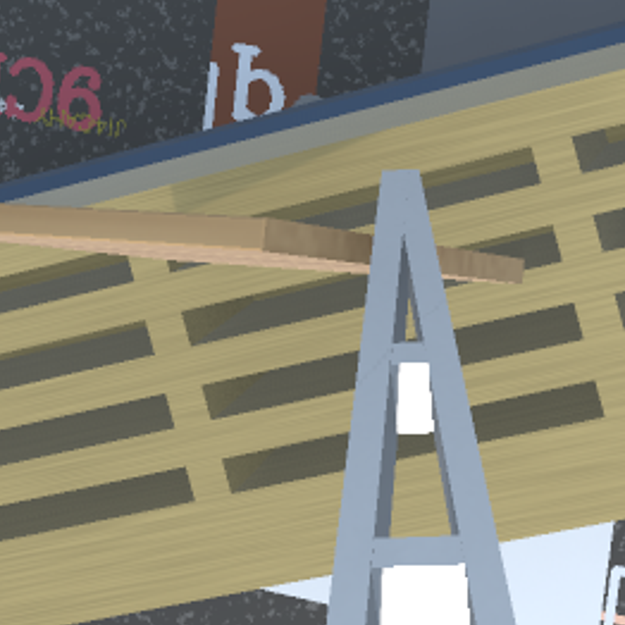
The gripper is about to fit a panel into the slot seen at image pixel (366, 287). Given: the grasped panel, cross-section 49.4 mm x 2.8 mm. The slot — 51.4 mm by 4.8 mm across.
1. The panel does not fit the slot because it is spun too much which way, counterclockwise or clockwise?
clockwise
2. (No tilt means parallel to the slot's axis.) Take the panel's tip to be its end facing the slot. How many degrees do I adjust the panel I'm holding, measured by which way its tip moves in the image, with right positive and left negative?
-12.0°
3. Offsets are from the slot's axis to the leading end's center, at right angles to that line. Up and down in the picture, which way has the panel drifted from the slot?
Up
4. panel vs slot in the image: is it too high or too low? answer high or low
high
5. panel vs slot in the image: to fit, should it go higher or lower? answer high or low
low
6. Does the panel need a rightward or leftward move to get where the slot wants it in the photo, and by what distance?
Rightward, 1.1 mm
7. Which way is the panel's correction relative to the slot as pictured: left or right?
Right
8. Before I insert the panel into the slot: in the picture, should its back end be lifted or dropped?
Dropped
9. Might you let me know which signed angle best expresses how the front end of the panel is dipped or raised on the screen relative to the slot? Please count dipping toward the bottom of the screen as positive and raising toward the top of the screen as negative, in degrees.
+16.4°
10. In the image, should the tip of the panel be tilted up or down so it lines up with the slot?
up
